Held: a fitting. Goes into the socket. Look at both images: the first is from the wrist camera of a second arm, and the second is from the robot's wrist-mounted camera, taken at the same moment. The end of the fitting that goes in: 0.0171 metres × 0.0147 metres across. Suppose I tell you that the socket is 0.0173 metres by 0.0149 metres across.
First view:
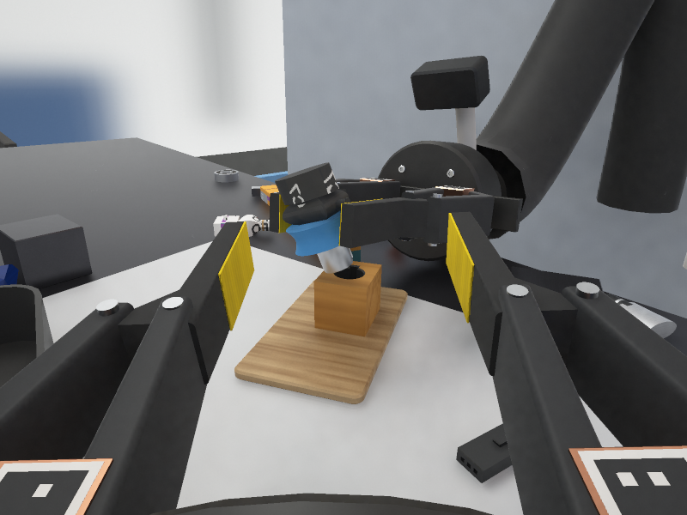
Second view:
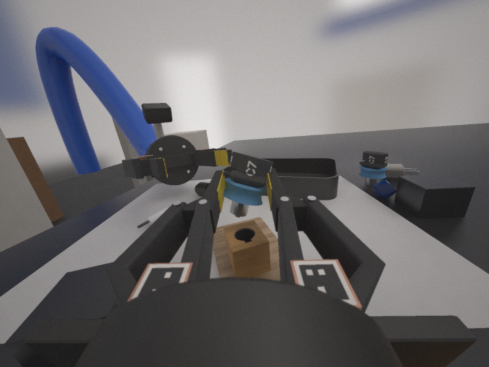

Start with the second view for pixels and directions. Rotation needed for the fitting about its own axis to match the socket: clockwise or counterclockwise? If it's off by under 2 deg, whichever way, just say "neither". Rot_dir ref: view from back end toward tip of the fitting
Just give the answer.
Counterclockwise
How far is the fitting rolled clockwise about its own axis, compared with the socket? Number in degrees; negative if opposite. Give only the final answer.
18.5
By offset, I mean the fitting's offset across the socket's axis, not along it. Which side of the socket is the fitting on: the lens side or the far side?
the far side
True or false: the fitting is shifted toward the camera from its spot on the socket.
False
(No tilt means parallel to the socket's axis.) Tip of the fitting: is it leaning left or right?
Left.
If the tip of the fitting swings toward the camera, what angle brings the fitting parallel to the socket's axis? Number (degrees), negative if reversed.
-7.1
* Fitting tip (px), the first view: (339, 266)
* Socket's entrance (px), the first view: (349, 272)
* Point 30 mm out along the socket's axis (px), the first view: (350, 216)
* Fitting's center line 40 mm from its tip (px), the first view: (307, 188)
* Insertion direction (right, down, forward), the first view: [-0.01, 0.93, 0.37]
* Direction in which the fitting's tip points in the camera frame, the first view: [0.36, 0.89, 0.27]
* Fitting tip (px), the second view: (238, 213)
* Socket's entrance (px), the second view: (244, 234)
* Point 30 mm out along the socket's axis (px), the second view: (240, 198)
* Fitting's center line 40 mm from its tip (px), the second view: (250, 166)
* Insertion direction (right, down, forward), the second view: [0.10, 0.93, 0.34]
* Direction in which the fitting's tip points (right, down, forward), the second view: [-0.25, 0.95, 0.20]
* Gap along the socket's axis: 9.9 mm
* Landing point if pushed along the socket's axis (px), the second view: (239, 223)
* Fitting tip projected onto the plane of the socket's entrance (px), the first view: (339, 285)
